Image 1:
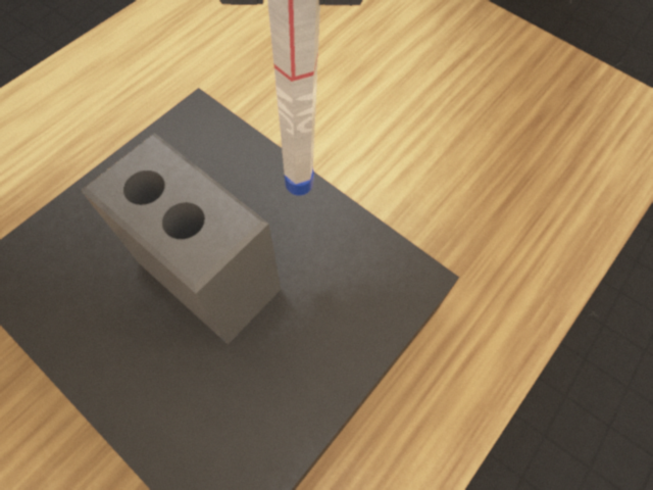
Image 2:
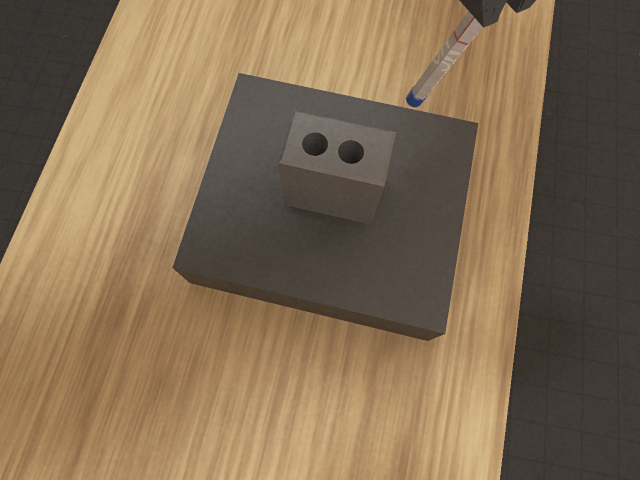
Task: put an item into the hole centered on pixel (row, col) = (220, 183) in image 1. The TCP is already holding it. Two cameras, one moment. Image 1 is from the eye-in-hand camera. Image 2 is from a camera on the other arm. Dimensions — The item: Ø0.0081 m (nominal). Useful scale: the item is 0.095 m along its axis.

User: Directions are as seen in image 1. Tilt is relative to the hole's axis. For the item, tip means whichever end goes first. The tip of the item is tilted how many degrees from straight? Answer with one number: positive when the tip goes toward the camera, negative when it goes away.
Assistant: -11°
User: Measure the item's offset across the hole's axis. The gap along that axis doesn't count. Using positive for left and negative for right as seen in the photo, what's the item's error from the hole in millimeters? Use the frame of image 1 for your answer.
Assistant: -35.5 mm
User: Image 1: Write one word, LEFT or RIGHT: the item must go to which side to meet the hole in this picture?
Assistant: LEFT
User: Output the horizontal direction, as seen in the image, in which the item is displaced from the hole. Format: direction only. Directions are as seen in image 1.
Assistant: right
